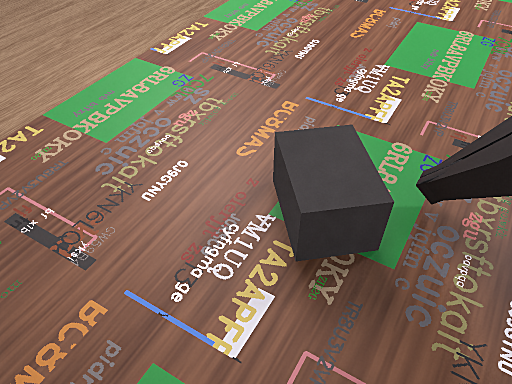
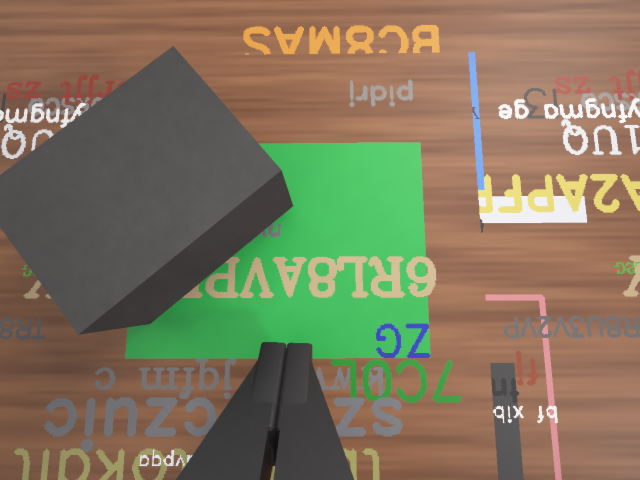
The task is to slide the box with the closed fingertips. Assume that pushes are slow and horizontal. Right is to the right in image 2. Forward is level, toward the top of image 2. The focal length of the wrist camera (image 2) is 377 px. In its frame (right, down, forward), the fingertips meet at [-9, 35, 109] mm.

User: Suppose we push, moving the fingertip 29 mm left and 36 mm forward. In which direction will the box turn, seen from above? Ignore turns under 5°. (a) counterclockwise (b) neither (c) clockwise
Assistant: b
